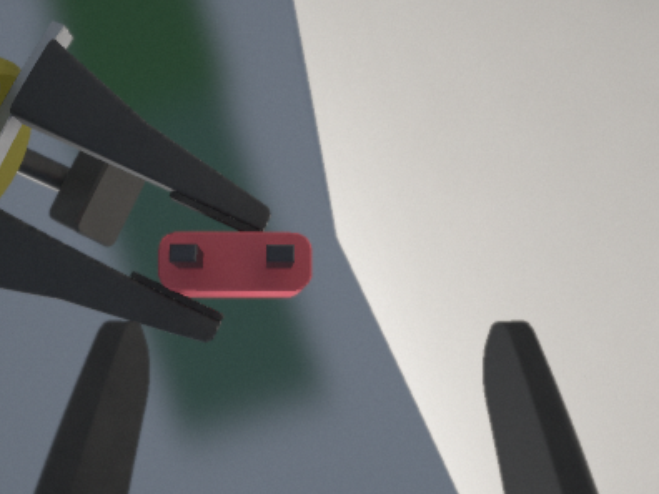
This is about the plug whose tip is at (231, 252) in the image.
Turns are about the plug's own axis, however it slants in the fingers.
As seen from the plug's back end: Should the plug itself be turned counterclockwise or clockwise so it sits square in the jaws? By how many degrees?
25 deg counterclockwise
